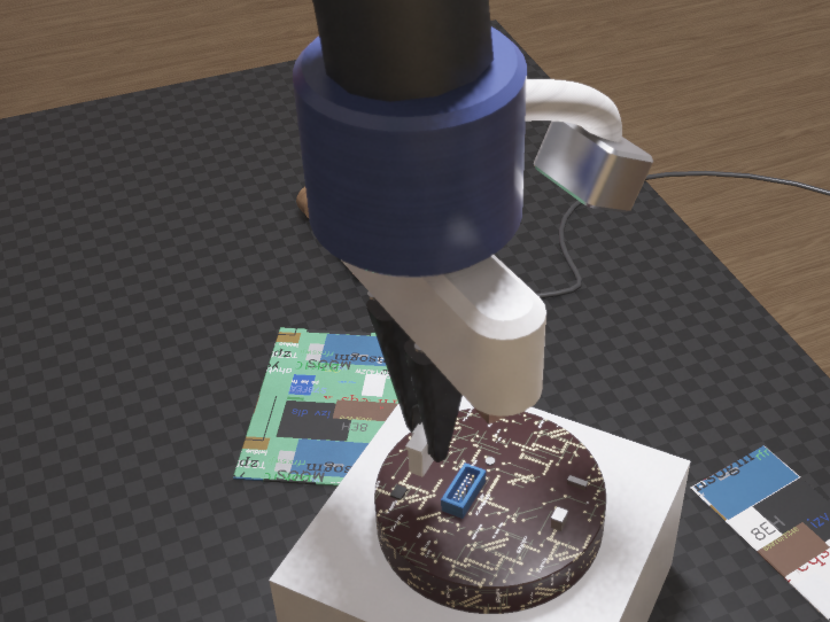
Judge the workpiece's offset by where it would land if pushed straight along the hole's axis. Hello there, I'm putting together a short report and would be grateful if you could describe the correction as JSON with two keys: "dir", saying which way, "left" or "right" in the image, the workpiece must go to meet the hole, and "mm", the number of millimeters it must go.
{"dir": "right", "mm": 15.4}

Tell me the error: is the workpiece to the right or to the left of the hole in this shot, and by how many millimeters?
To the left, 15.4 millimeters

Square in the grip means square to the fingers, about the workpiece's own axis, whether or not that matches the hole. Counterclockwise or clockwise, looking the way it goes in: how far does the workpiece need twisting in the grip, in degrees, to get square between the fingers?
clockwise, 32 degrees

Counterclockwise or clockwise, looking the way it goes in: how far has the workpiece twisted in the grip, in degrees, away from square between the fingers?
counterclockwise, 32 degrees

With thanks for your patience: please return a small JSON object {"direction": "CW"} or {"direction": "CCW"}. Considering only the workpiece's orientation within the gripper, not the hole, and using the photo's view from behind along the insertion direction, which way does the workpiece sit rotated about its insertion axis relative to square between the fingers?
{"direction": "CCW"}

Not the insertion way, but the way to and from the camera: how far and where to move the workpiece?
3.9 mm farther from the camera

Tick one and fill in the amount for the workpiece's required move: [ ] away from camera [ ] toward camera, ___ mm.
Away from camera, 3.9 mm

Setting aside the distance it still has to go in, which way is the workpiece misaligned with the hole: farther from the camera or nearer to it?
Nearer
